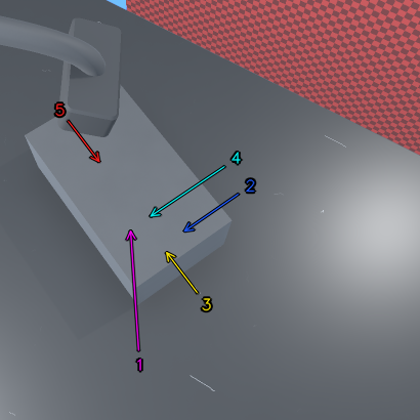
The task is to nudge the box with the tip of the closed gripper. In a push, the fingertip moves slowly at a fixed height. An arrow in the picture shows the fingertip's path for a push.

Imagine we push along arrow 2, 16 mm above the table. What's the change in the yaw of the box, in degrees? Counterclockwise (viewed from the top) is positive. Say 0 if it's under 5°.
-17
